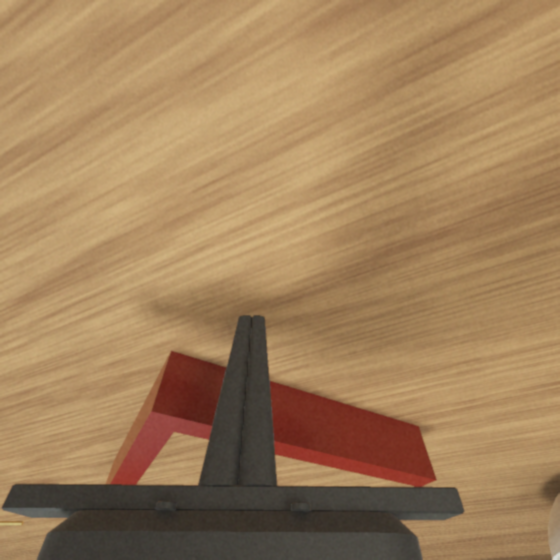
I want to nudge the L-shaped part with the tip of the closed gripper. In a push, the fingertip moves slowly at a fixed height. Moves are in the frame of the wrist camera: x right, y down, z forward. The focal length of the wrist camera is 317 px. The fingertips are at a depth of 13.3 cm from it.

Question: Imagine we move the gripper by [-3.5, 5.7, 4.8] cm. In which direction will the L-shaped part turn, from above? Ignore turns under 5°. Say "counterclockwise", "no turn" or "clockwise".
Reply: counterclockwise

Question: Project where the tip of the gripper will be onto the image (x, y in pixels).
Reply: [197, 408]

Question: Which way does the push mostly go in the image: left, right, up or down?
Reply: down

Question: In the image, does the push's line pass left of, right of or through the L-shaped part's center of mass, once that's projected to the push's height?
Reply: Left of it
